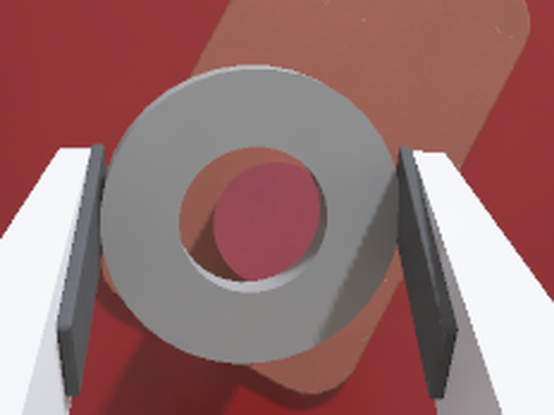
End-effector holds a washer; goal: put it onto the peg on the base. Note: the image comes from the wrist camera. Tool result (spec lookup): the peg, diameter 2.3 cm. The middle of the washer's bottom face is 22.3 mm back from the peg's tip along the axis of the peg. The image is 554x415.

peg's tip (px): [275, 224]
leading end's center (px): [248, 212]
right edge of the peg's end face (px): [338, 224]
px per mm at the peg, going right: 5.4
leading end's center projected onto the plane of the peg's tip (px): [245, 210]
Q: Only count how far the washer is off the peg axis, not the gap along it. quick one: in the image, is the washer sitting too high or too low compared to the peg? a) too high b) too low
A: a
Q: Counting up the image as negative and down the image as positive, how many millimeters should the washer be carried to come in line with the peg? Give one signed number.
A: +2.7 mm
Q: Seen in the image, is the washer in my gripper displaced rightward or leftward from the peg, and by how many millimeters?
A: Leftward, 5.6 mm
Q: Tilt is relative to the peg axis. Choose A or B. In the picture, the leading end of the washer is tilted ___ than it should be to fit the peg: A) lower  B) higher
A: B
